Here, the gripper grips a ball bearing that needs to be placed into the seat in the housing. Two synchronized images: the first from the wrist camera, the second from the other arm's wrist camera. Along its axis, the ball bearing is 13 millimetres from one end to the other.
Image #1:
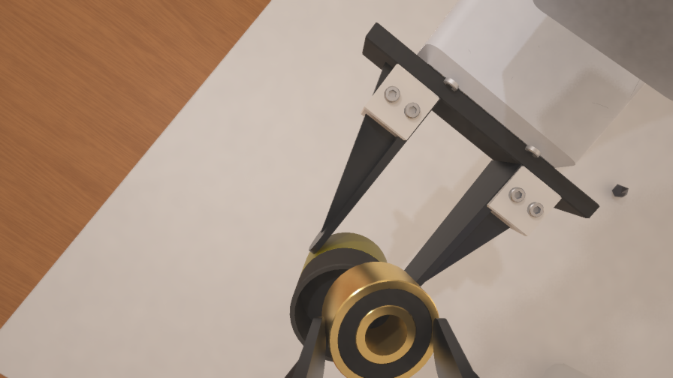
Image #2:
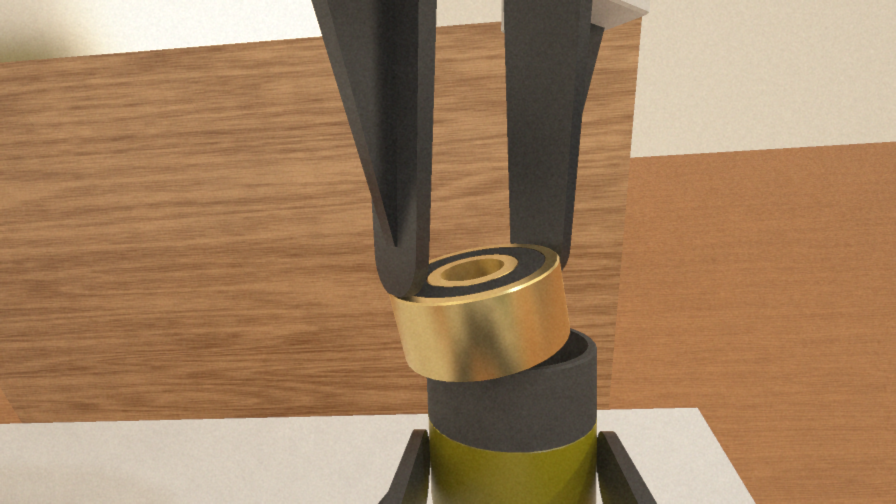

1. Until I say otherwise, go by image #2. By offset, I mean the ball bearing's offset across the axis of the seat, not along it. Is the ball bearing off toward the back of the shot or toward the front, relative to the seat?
Toward the front
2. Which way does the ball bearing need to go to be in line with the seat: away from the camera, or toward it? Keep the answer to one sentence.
It needs to go away from the camera.
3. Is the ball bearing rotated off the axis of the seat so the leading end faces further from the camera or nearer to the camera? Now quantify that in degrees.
further, 9 deg
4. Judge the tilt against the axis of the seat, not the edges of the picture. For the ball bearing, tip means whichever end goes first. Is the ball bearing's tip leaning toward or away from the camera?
It's leaning away from the camera.
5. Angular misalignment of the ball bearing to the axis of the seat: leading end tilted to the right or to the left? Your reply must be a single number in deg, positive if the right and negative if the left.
9
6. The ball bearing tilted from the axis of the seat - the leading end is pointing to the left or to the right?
right
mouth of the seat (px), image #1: (343, 315)
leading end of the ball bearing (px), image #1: (372, 310)
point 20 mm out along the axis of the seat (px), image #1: (341, 358)
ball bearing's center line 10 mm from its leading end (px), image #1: (382, 328)
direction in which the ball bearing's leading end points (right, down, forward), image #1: [-0.19, -0.16, 0.97]
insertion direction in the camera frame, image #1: [0.03, -0.18, 0.98]
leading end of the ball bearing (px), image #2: (486, 336)
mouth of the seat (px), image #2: (509, 341)
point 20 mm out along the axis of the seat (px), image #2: (507, 242)
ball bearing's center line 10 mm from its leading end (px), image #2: (475, 285)
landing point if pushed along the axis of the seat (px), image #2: (486, 354)
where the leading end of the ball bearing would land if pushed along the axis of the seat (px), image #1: (371, 304)
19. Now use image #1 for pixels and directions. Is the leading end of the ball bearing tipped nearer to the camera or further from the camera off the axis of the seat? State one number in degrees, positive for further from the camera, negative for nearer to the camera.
1
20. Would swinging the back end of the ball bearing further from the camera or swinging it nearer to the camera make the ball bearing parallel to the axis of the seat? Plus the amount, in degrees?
further, 1 deg
